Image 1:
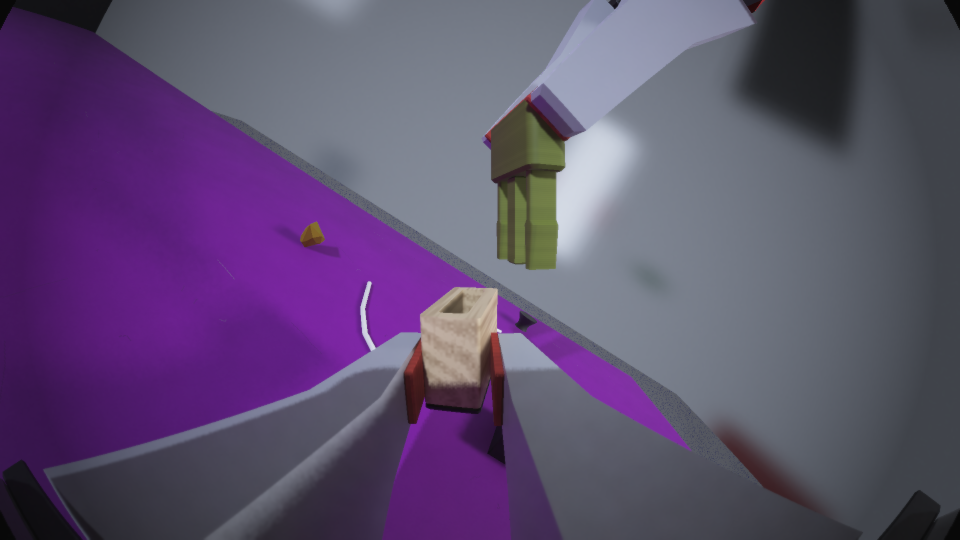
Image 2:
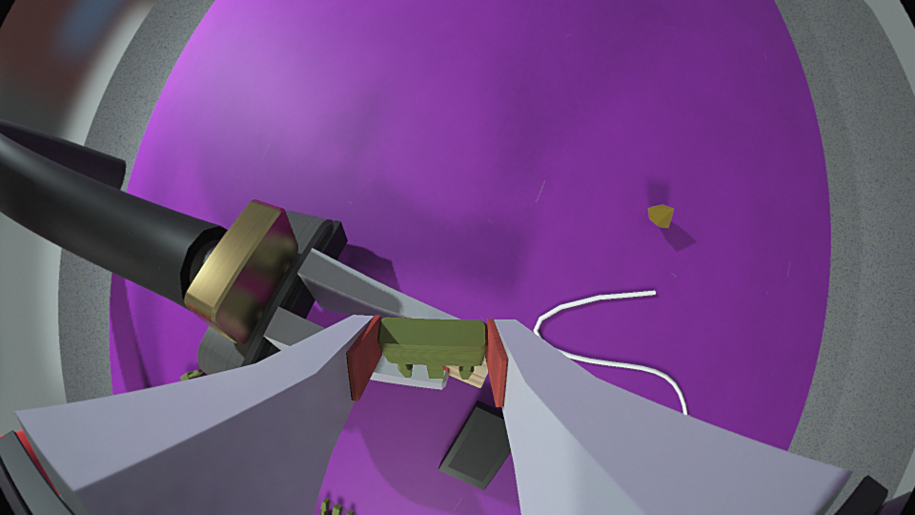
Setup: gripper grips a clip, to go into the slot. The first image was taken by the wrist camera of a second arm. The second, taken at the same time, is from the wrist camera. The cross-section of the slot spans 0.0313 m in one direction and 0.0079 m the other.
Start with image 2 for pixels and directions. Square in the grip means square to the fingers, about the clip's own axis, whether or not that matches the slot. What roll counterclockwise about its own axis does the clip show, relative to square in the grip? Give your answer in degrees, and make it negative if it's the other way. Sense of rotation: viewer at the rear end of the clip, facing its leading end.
0
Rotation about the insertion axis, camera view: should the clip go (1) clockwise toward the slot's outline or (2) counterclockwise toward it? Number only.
1
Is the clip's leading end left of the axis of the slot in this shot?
yes
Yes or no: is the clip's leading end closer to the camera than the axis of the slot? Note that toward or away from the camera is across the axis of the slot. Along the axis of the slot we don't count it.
yes
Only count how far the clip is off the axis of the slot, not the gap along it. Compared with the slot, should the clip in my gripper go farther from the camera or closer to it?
It should go farther from the camera.
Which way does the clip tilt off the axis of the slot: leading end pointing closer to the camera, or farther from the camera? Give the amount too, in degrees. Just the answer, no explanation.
0°
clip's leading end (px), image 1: (523, 263)
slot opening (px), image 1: (464, 299)
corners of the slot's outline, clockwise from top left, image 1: (437, 312), (462, 289), (485, 290), (467, 313)
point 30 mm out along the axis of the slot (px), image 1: (464, 200)
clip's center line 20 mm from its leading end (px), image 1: (523, 193)
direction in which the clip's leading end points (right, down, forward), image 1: [0.00, 0.99, 0.14]
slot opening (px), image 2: (455, 347)
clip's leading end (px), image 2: (436, 370)
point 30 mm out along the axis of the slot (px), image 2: (456, 321)
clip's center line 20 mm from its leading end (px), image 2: (434, 356)
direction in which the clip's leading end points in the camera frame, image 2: [-0.03, 0.59, 0.81]
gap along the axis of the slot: 12 mm
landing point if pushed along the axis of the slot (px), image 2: (437, 377)
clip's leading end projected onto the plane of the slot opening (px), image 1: (522, 302)
